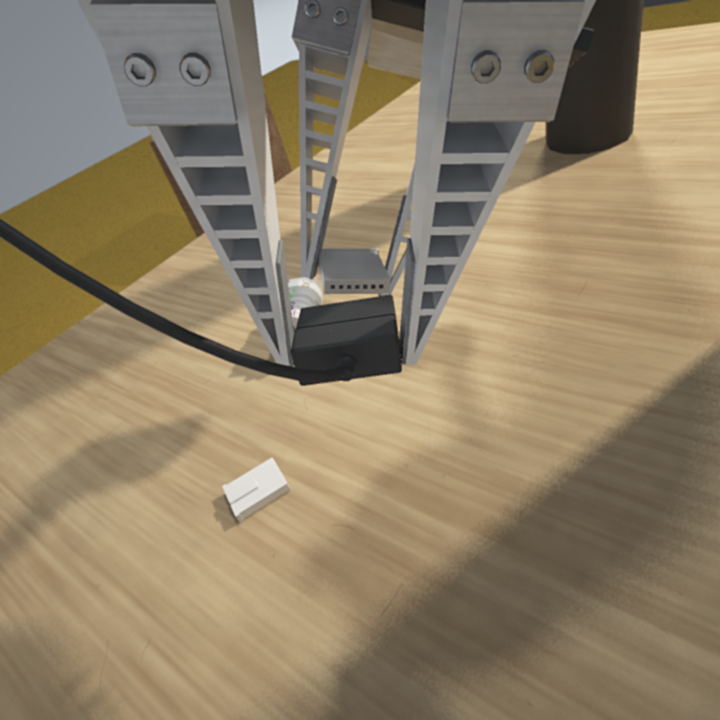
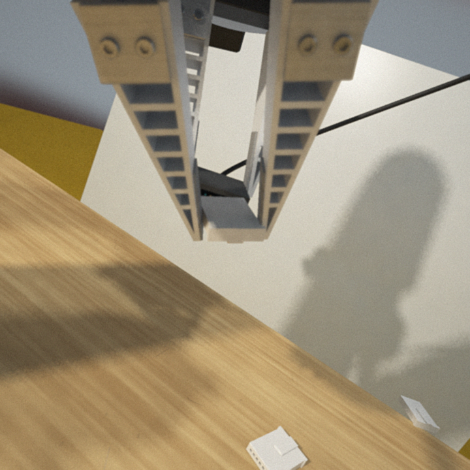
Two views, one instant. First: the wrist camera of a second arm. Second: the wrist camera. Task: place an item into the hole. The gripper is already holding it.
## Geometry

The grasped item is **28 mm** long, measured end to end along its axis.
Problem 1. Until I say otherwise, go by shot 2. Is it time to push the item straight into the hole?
No. Tilt the item's back end 7° left and 5° to the near side, pivoting on its leading end. Twist it 13° clockwise, as seen from its back end. Shift the item 4.9 mm to the far side. Then slide it straight in.
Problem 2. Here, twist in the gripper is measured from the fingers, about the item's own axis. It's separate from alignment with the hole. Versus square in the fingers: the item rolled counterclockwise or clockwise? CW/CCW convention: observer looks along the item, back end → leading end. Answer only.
clockwise
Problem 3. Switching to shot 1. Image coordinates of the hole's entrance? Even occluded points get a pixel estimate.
(349, 318)
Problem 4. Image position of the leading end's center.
(357, 286)
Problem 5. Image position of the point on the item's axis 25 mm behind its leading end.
(348, 259)
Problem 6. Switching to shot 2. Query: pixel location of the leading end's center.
(220, 201)
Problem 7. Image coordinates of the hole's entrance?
(220, 200)
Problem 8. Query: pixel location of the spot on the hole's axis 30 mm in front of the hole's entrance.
(227, 230)
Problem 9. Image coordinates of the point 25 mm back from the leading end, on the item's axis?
(235, 230)
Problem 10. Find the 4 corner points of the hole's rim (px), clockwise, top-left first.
(201, 188), (243, 201), (238, 212), (197, 199)
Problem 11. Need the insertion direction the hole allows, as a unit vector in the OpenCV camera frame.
[-0.13, -0.48, 0.87]
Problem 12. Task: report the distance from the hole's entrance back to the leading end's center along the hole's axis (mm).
12.4 mm
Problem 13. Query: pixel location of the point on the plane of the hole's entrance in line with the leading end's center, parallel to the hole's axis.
(217, 191)
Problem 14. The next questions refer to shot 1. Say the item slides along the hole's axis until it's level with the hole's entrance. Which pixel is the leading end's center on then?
(356, 304)
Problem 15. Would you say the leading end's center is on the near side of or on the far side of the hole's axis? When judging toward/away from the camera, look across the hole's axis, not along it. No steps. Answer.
near side
